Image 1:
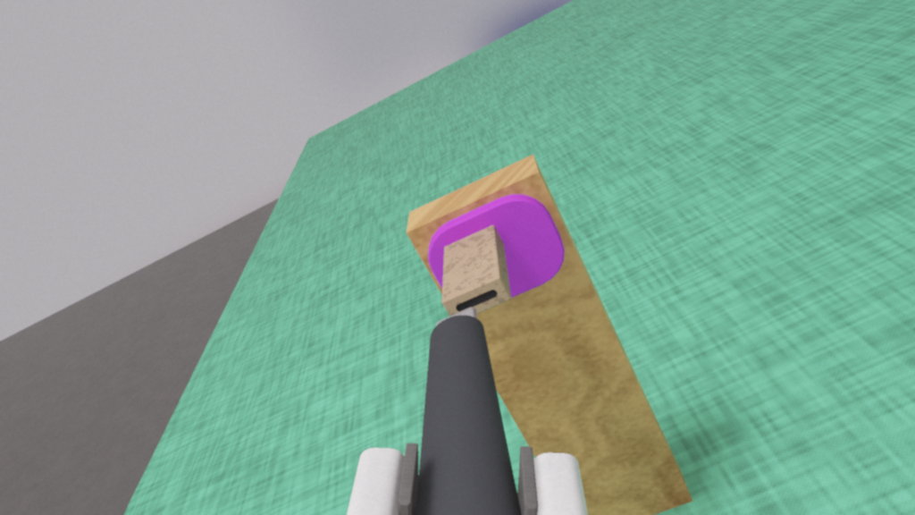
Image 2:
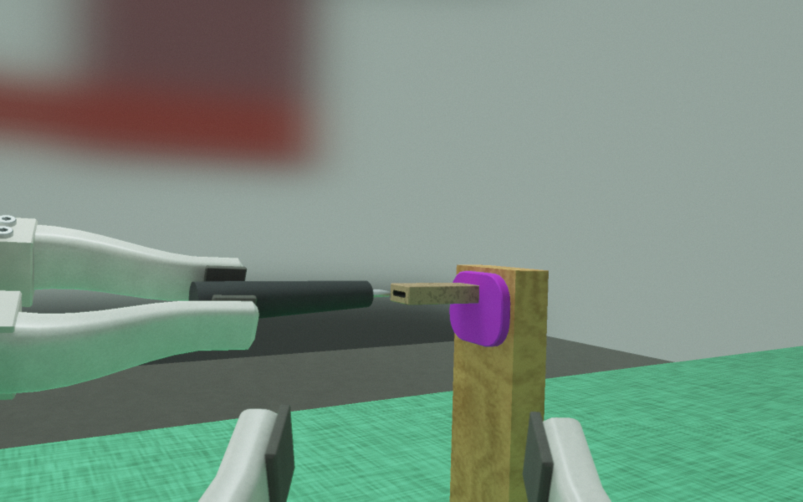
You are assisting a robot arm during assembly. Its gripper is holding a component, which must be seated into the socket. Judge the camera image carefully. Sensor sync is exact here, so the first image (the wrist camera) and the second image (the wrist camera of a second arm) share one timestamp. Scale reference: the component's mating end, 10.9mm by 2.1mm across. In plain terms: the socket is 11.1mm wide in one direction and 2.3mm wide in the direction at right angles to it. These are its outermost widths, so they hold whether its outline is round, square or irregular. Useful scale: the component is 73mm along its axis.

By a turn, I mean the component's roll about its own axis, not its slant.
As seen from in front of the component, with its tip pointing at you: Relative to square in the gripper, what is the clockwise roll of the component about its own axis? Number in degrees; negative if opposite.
27.3
